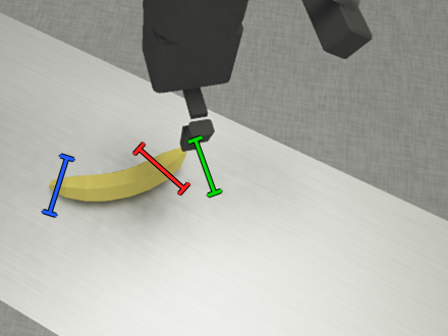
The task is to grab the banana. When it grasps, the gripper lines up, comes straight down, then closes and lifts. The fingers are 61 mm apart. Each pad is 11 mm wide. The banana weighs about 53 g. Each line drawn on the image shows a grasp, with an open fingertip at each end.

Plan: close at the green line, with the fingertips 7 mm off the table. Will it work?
No.
